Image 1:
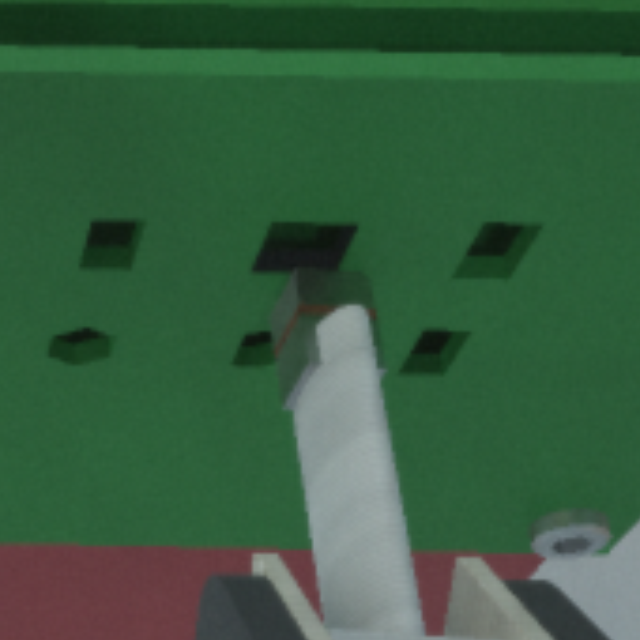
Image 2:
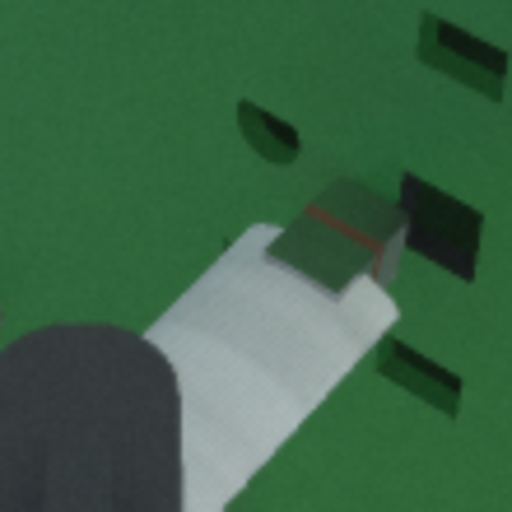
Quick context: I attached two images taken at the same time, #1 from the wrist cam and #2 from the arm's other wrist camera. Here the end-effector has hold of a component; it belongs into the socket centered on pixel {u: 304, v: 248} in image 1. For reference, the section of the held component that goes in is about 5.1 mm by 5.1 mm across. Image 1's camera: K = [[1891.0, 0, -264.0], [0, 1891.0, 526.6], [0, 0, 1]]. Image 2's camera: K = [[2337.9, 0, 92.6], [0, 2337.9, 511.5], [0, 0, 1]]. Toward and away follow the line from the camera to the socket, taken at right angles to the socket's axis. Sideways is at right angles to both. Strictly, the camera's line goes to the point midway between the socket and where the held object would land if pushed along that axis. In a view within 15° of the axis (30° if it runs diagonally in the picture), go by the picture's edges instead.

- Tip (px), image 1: (317, 290)
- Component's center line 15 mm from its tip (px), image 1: (347, 476)
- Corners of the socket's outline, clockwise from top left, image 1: (271, 222), (360, 223), (335, 273), (250, 272)
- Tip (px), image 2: (372, 221)
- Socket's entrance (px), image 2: (438, 227)
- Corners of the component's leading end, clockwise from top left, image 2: (346, 177), (410, 213), (397, 265), (335, 229)
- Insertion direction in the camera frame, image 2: [0.67, -0.59, 0.46]
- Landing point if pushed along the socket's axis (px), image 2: (376, 218)
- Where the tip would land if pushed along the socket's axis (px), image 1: (316, 285)
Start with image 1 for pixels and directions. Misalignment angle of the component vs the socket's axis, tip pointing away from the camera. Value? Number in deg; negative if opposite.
4.9
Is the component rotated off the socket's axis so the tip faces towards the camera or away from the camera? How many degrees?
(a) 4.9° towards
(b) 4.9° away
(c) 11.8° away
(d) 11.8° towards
b
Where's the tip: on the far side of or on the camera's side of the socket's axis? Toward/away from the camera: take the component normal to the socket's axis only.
Far side
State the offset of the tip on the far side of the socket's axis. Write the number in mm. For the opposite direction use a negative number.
4.7
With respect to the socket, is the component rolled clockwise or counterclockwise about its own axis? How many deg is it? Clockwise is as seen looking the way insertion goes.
5.0° clockwise
